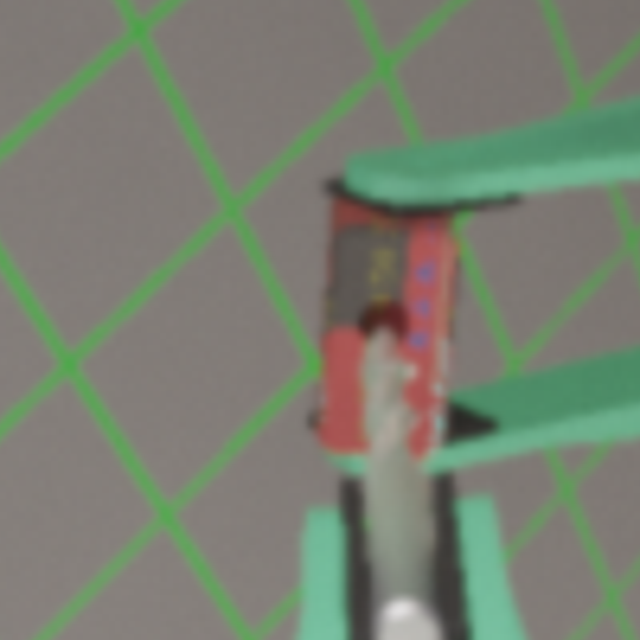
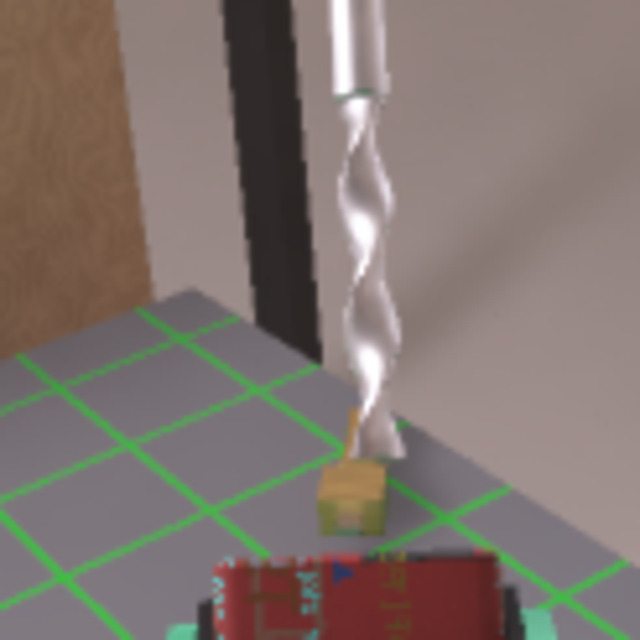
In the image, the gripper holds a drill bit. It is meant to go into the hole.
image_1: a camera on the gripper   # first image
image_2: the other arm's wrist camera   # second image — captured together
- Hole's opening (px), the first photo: [384, 323]
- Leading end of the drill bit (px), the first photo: [386, 352]
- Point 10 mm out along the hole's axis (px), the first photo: [387, 353]
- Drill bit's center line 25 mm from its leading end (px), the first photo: [393, 439]
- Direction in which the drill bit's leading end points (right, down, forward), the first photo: [-0.03, -0.36, 0.93]
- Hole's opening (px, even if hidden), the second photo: [383, 559]
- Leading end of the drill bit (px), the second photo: [378, 458]
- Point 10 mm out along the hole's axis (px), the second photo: [378, 454]
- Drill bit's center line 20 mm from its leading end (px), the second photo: [368, 254]
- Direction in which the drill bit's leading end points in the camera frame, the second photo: [0.05, 0.99, -0.11]
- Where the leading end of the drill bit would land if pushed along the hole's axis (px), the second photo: [383, 559]
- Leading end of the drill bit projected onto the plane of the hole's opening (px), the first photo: [384, 323]
